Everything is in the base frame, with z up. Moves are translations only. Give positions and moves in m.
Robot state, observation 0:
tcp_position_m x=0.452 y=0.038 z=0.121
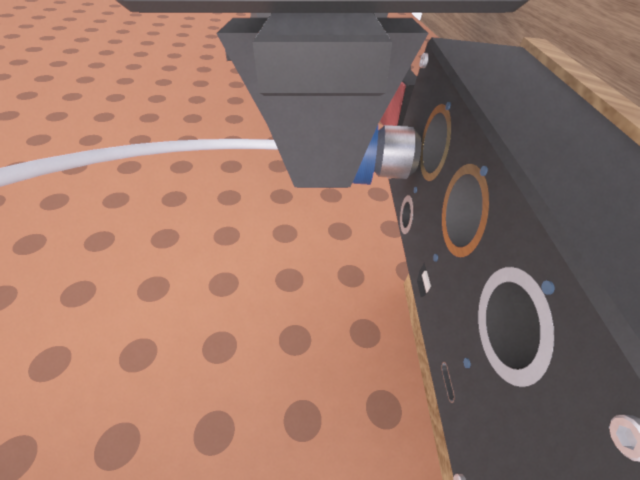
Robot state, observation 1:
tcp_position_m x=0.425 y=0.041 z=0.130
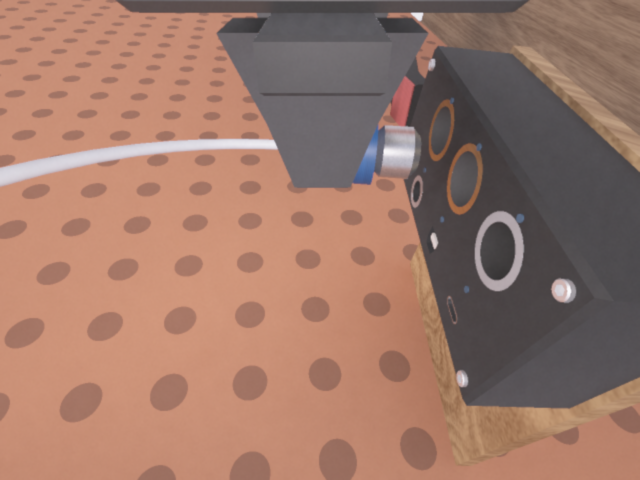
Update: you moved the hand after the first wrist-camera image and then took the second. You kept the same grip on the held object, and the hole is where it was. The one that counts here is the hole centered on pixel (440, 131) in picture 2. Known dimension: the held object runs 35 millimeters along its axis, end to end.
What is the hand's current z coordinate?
0.130
